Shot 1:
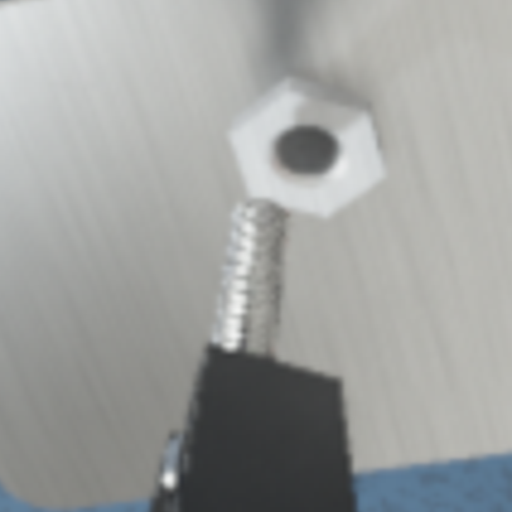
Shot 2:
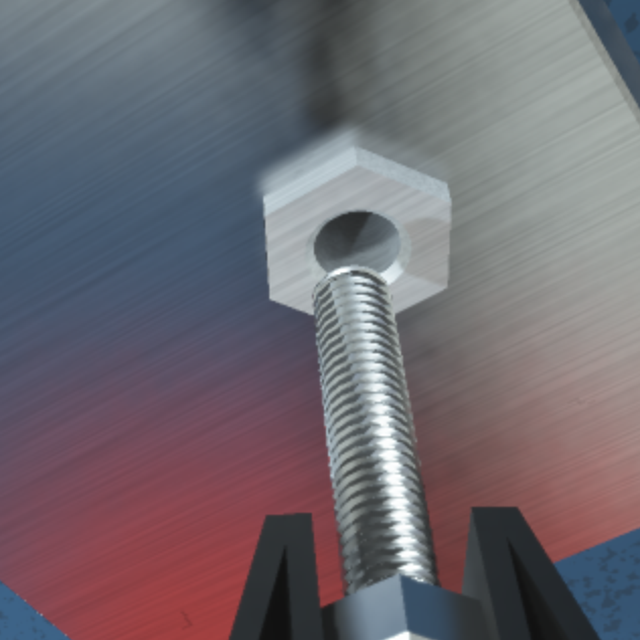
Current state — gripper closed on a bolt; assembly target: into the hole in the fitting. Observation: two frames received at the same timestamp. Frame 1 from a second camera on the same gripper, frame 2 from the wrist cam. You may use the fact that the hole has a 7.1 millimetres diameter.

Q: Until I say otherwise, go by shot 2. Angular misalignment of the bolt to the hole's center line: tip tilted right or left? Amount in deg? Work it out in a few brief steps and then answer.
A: Tip at x=351, y=295
30 mm back along its center line: x=392, y=599
If it were straight, that would be at x=390, y=607
The difference has a component of 3.6 px right
At about 16.77 px/mm, that's 3.6 / 16.77 = 0.2 mm
Its back end leans asin(0.2 / 30) = 0° that way
Final answer: 0 degrees

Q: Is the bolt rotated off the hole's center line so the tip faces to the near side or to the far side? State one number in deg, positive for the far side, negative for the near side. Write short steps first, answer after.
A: If it were straight, the bolt would be seen about 39° from end-on
It's seen about 38° from end-on
Its back end leans 39 - 38 = 1° to the near side, so its tip points to the far side
Final answer: 1

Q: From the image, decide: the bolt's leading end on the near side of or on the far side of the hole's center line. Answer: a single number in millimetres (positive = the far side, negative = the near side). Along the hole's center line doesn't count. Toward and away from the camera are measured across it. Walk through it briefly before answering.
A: Shot 2: tip at x=351, y=295, hole at x=358, y=252
Shot 1: tip at x=263, y=217, hole at x=308, y=155
Let g be the gap along the axis, d the offset away from shot 2's camera, and s the offset to the right in shot 2
s ≈ -0.9 mm
In shot 2 it looks 3.1 mm out along the axis: 0.61 g + 0.79 d = 3.1
In shot 1 it looks -3.9 mm across the axis (right is positive): 0.99 d + 0.12 s = -3.9
Solving: g = 10.0 mm, d = -3.8 mm
Final answer: -3.8

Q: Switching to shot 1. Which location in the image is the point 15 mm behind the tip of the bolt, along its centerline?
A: x=248, y=319

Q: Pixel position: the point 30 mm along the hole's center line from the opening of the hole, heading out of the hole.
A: x=290, y=357

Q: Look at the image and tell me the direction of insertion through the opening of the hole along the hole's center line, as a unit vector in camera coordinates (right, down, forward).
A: [-0.02, -0.75, 0.66]

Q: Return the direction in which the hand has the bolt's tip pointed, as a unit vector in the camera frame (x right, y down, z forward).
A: [0.00, -0.74, 0.67]

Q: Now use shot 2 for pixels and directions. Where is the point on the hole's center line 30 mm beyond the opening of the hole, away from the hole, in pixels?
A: x=394, y=524

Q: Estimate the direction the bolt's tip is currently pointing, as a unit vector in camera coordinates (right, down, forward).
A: [0.00, -0.67, 0.74]

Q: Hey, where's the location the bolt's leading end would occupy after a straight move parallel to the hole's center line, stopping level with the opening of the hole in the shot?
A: x=341, y=216

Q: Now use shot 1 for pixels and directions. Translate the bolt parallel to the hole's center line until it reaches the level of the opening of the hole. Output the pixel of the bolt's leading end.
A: x=270, y=156
